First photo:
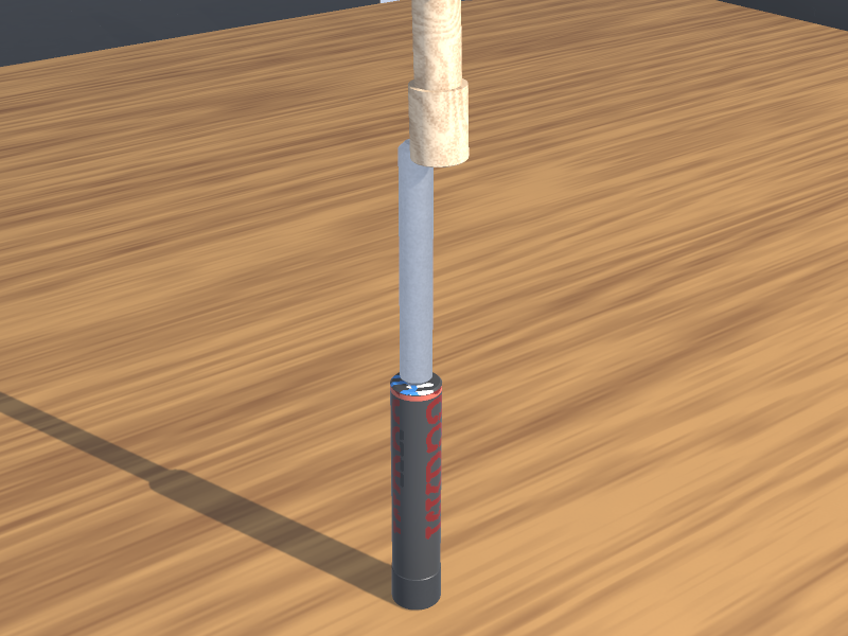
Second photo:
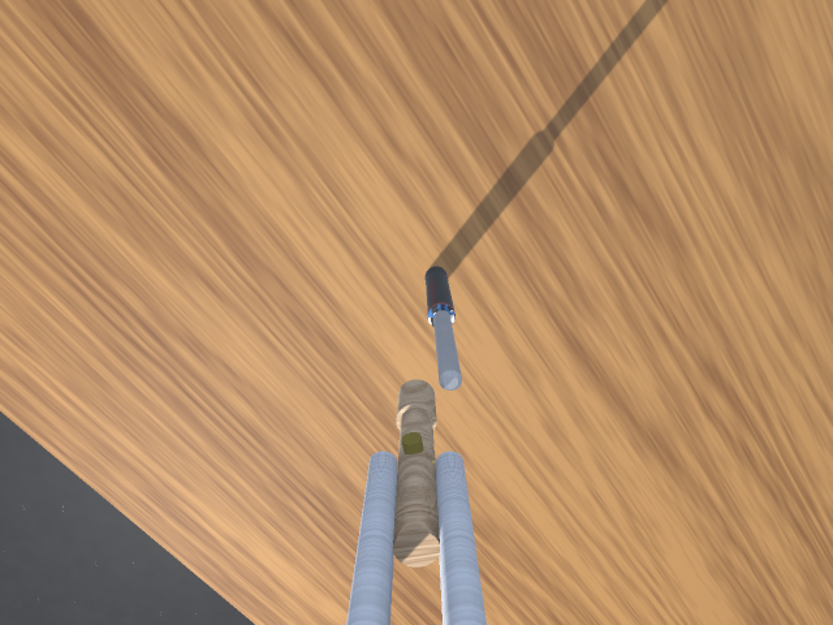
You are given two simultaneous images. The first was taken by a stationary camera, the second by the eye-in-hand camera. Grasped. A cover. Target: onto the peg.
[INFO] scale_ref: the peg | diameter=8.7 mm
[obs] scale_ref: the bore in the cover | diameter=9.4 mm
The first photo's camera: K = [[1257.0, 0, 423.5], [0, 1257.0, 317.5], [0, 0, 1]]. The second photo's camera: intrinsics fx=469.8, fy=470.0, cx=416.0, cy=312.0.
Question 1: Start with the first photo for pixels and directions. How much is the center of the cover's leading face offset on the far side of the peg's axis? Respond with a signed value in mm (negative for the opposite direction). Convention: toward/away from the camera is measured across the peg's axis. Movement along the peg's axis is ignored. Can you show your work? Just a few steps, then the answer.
The first photo: leading end at [439, 157], peg at [415, 141]
The second photo: leading end at [416, 395], peg at [450, 382]
Let g be the gap along the axis, d the offset away from the first photo's camera, and s the offset to the right in the first photo
s ≈ 5.6 mm
In the first photo it looks -3.8 mm out along the axis: 0.95 g + 0.32 d = -3.8
In the second photo it looks -13.3 mm across the axis (right is positive): 0.98 d - 0.18 s = -13.3
Solving: g = 0.2 mm, d = -12.5 mm
So: -12.5
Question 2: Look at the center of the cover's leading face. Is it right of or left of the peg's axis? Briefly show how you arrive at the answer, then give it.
Leading end at [439, 157], peg at [415, 141]
Gap along the axis ≈ 0.3 mm
Pushed straight on, it lands at [439, 159]
Its miss has a component of 23.6 px right
Scale that way ≈ 4.21 px/mm
Offset = 23.6 / 4.21 = 5.6 mm
So: Right
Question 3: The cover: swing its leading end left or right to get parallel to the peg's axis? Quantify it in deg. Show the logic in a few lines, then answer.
Leading end at [439, 157]
30 mm back along its center line: [436, 29]
If it were straight, that would be at [440, 29]
The difference has a component of 3.6 px left
At about 4.5 px/mm, that's 3.6 / 4.5 = 0.8 mm
Its back end leans asin(0.8 / 30) = 2° that way, so its leading end points right
So: Left, 2°
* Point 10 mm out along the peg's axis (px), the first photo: [415, 101]
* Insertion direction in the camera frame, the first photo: [0.00, 0.89, 0.45]
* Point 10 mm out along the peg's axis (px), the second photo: [452, 396]
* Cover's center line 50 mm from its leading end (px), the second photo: [416, 486]
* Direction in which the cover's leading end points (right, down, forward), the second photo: [0.00, -0.33, 0.94]
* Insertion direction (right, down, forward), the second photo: [0.00, -0.35, 0.94]
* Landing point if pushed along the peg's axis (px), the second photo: [416, 395]
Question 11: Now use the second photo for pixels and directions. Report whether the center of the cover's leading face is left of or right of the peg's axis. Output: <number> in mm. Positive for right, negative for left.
-13.0
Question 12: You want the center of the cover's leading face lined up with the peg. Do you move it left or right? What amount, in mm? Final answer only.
Right, 13.0 mm
